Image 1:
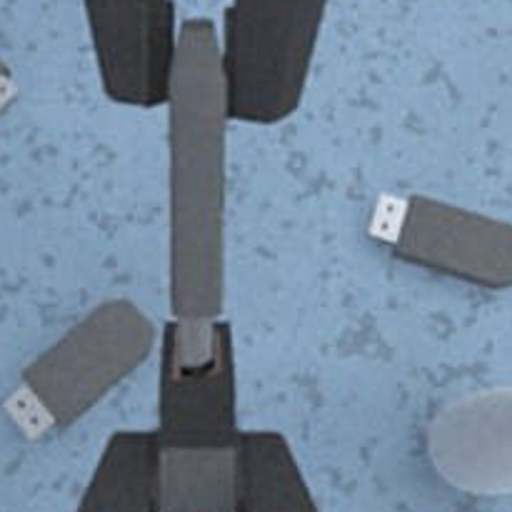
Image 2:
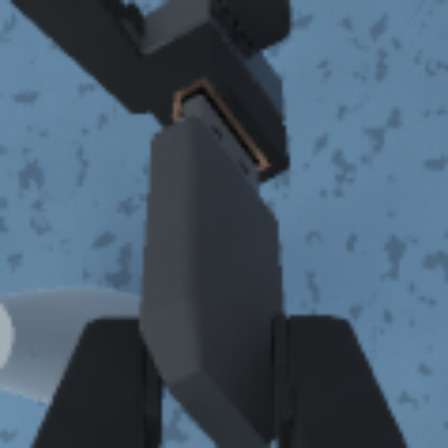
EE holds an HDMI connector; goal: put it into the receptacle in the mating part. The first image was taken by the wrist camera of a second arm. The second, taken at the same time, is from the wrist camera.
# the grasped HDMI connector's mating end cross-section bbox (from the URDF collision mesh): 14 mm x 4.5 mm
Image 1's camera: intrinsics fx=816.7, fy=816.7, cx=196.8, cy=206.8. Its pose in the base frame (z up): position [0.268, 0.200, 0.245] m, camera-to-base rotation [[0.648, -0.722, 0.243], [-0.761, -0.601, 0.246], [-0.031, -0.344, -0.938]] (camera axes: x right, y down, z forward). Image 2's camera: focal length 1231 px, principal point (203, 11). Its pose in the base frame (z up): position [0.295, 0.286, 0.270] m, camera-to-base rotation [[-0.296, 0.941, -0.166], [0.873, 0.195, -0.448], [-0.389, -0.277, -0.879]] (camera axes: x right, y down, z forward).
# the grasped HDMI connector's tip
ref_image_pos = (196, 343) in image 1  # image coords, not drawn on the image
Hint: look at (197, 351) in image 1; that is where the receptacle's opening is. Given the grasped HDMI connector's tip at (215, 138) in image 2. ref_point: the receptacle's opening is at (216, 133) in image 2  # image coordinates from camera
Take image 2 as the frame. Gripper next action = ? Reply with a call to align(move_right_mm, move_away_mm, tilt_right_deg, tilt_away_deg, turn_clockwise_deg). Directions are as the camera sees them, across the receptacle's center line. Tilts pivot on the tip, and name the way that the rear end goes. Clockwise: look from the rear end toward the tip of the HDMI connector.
align(0.1, 0.3, 0, 0, 0)
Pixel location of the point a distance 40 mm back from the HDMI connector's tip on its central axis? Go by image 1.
(197, 79)
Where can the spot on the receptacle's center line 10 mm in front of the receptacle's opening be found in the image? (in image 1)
(197, 291)
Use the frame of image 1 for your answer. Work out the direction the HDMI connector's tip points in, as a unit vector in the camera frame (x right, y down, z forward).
[0.00, 0.94, 0.33]
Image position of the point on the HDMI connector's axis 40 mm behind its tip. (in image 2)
(217, 363)
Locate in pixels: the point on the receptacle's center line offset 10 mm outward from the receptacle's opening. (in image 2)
(216, 179)
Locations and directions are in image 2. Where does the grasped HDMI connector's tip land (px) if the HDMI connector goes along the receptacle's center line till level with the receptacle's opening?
(215, 131)
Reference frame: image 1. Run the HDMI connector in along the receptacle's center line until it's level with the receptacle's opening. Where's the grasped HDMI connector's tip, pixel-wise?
(196, 352)
